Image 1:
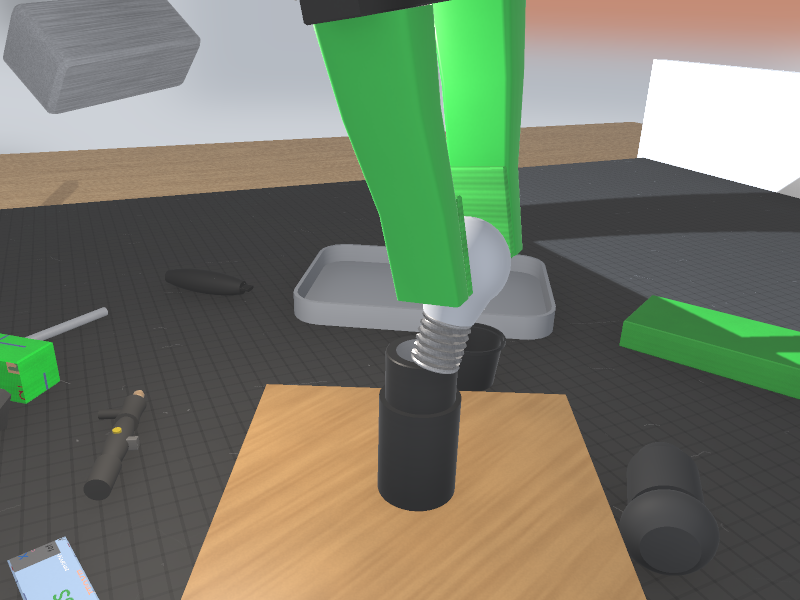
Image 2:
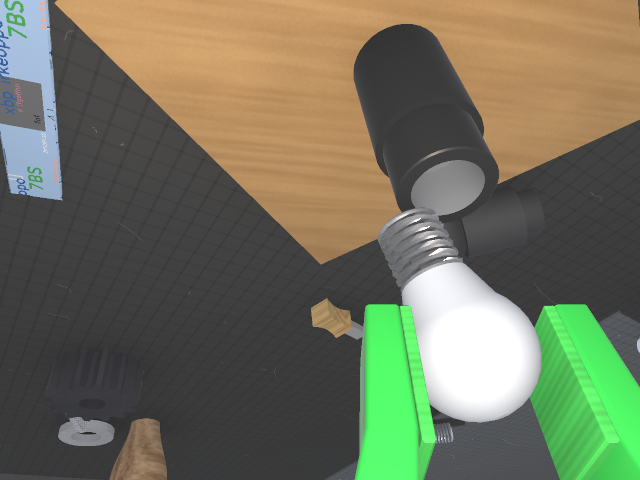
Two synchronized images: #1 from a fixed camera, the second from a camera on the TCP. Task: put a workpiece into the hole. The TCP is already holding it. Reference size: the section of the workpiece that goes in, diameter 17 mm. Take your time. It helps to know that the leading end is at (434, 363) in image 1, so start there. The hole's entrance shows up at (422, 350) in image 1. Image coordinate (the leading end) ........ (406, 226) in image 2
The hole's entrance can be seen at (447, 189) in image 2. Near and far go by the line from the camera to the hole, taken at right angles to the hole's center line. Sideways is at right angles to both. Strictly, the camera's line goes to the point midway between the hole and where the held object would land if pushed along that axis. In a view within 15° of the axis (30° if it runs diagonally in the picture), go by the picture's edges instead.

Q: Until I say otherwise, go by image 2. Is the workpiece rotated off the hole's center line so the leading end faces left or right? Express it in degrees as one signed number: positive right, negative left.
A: -8

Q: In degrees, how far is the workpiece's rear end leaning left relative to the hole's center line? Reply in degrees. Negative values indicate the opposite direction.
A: -8

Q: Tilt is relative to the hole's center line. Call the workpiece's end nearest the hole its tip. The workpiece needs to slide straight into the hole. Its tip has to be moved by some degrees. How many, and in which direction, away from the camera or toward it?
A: 12 degrees, away from the camera.

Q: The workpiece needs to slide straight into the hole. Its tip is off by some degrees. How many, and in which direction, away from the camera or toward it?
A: 12 degrees, toward the camera.

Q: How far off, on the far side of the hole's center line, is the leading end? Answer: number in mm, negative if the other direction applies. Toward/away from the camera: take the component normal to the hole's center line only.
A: 5.6
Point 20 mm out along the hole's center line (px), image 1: (424, 297)
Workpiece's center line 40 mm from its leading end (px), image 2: (480, 372)
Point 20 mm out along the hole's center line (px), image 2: (472, 250)
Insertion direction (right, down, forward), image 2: [-0.10, -0.74, 0.66]
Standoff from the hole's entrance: 2.4 mm
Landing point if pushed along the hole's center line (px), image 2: (404, 220)
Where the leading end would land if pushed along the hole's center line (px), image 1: (434, 369)

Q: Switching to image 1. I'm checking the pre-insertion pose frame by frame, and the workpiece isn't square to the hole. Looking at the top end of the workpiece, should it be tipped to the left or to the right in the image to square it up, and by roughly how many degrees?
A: To the left, about 13°

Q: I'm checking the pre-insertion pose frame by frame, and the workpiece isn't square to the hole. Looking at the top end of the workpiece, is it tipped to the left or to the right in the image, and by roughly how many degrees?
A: To the right, about 13°
